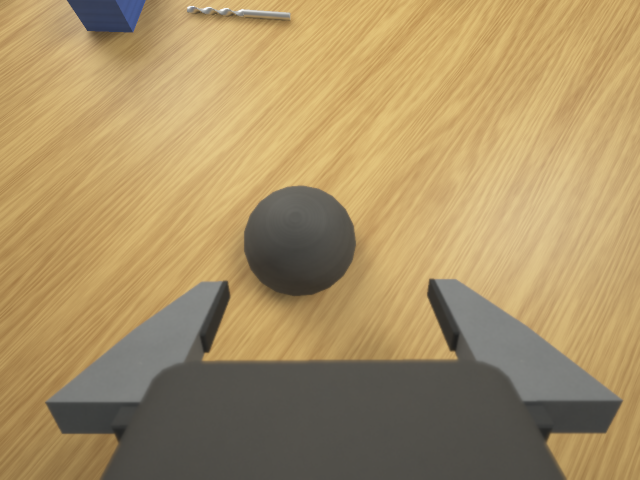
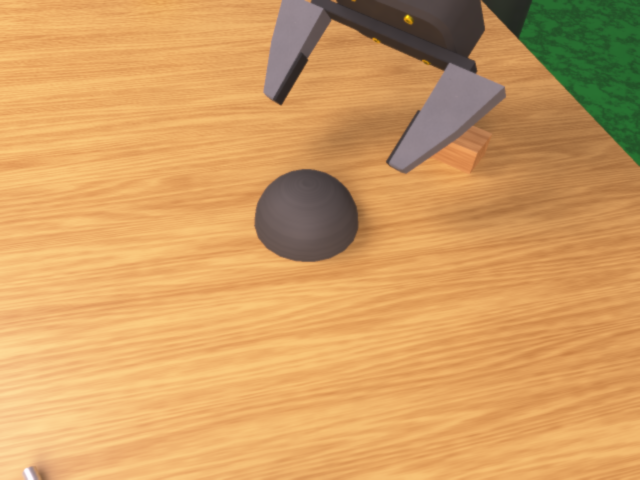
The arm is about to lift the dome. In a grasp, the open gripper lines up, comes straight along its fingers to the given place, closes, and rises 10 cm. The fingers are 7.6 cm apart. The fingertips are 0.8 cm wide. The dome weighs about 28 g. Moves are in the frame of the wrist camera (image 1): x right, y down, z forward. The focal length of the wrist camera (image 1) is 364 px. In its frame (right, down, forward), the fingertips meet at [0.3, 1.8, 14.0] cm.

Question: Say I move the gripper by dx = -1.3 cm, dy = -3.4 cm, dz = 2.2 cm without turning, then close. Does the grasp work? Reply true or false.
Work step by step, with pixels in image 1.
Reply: Open fingertips: [212, 206] and [383, 203]
Their height above the table: 2.7 cm
Way in: clear.
The fingers overlap it by 0.6 cm from their tips.
They meet a corner or a slope.
That's too steep for friction to hold.
Answer: false
